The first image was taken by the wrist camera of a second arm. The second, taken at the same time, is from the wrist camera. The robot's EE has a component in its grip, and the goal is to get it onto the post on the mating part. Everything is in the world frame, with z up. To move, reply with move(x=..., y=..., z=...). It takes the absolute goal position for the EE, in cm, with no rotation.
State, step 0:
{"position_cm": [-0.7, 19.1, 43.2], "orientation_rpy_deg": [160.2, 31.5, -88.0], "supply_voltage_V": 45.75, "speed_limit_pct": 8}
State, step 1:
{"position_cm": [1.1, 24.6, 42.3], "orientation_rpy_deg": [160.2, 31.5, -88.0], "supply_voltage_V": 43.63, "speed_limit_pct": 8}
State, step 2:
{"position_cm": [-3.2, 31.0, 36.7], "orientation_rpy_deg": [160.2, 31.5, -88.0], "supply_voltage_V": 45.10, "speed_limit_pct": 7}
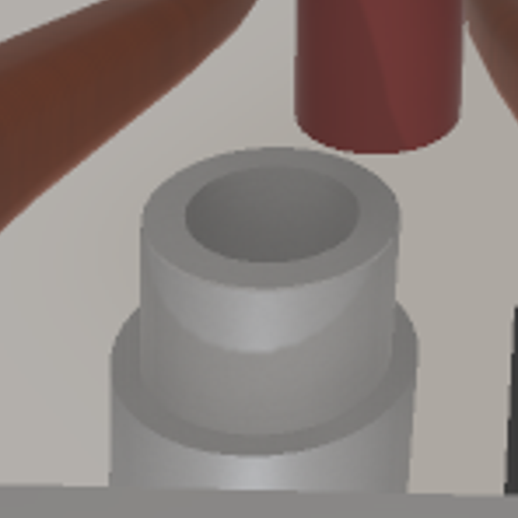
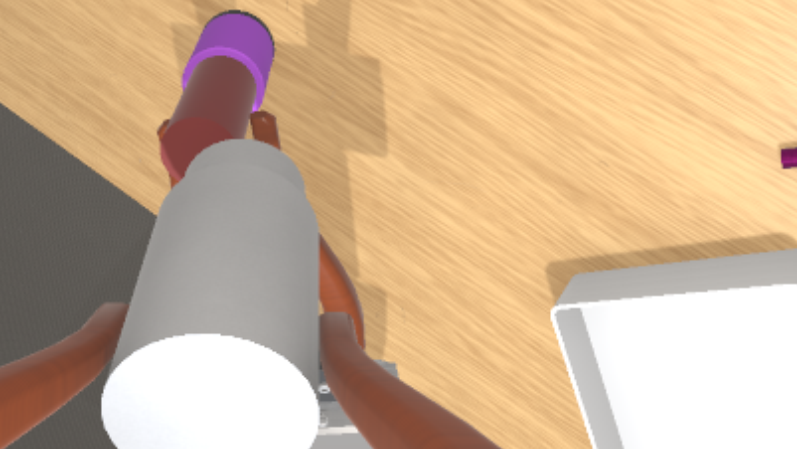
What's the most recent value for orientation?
[160.2, 31.5, -88.0]
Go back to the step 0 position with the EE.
move(x=-0.7, y=19.1, z=43.2)
